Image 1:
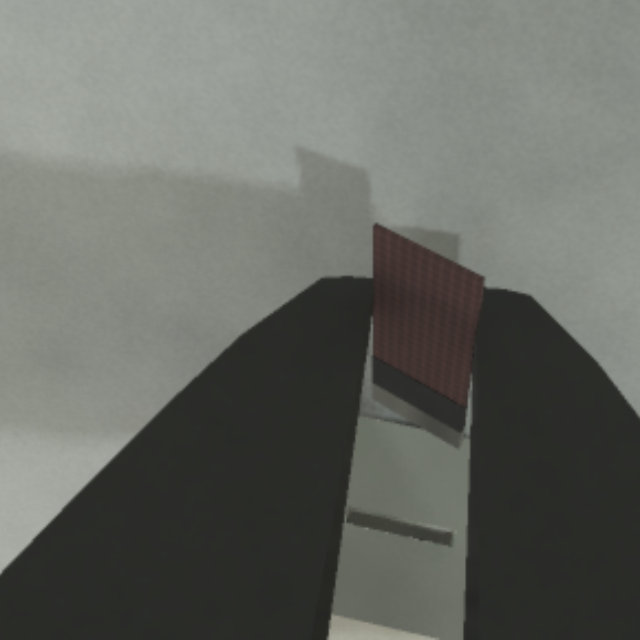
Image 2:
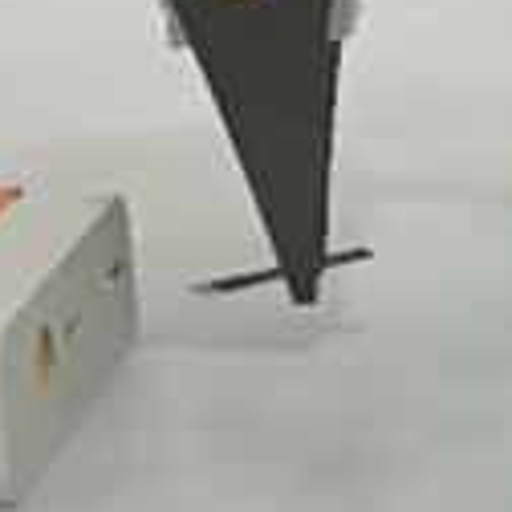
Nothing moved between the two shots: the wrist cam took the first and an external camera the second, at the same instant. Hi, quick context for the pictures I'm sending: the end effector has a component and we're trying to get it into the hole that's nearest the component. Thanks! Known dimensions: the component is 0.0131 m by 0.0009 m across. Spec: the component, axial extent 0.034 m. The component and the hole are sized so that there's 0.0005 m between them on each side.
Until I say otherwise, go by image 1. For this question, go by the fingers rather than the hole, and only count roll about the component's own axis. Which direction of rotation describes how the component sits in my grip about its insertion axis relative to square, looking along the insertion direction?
Clockwise

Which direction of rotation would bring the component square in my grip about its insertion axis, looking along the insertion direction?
Counterclockwise

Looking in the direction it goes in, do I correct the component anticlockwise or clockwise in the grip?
anticlockwise

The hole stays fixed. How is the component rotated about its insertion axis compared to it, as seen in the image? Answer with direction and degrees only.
clockwise 19.7 degrees

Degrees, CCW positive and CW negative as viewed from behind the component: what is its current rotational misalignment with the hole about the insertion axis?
-19.7°

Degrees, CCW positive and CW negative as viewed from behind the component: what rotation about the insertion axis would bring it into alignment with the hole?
19.7°

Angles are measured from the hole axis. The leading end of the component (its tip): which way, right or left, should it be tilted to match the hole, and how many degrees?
Left, 1.7°

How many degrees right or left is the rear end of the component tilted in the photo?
1.7° left.

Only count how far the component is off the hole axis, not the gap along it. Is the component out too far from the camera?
Yes

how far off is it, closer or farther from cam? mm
farther, 4.6 mm

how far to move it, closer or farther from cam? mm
closer, 4.6 mm

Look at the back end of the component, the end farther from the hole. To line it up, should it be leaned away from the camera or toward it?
Away
